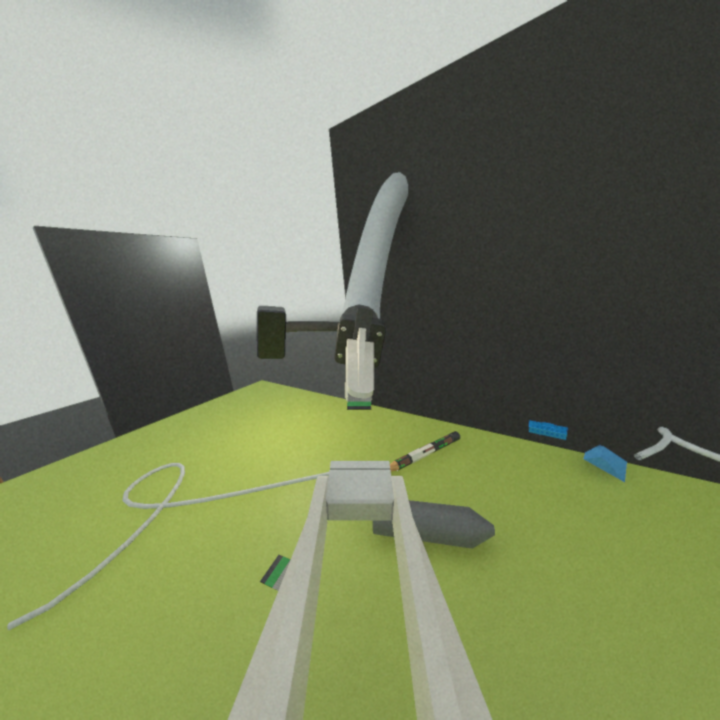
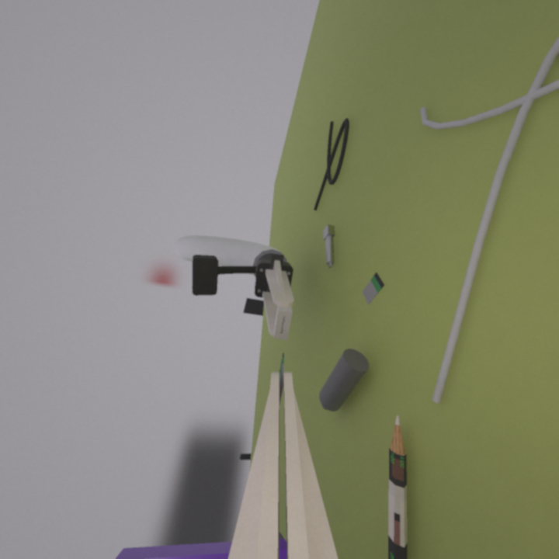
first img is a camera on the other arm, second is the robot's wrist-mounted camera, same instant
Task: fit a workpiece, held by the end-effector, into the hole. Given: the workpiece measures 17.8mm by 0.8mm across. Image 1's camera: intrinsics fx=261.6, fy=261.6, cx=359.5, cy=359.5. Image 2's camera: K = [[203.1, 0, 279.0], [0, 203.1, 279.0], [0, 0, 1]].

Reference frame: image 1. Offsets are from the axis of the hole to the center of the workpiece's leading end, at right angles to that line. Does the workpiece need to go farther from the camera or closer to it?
Farther from the camera, by 1.8 mm.
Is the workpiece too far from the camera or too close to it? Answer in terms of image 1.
Too close to the camera, by 1.8 mm.
